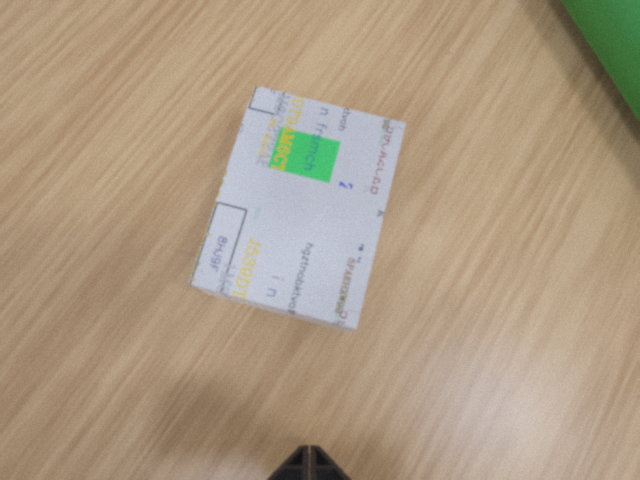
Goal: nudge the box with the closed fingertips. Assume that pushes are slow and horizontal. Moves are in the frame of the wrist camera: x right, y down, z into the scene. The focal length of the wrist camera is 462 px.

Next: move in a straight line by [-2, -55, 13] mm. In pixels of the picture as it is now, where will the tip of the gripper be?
[303, 271]

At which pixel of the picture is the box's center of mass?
[302, 211]

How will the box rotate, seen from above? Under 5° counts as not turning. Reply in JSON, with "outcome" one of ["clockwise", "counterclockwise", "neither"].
{"outcome": "neither"}

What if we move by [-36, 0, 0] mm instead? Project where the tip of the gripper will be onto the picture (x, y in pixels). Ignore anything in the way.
[187, 456]
